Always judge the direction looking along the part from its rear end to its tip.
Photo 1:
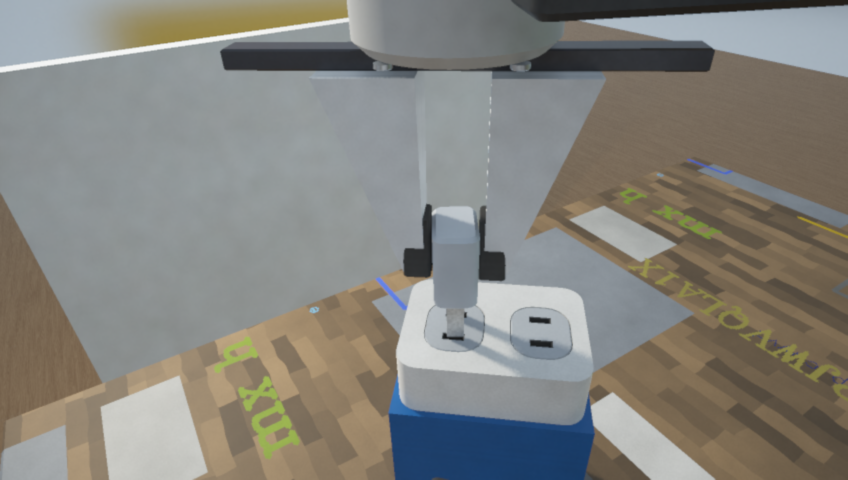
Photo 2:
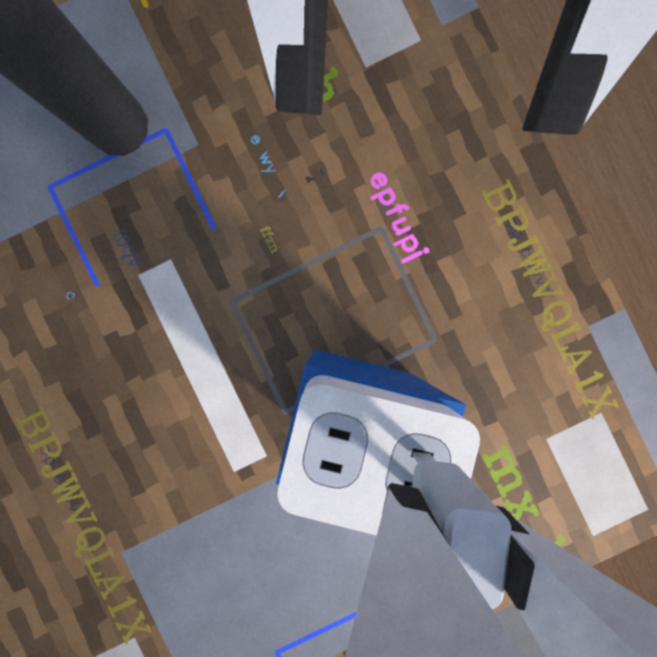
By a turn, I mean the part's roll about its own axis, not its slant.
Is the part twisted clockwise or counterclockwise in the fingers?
counterclockwise
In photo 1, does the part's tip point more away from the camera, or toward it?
away
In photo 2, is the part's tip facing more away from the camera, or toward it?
away
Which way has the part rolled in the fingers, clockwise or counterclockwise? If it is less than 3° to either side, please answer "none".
counterclockwise
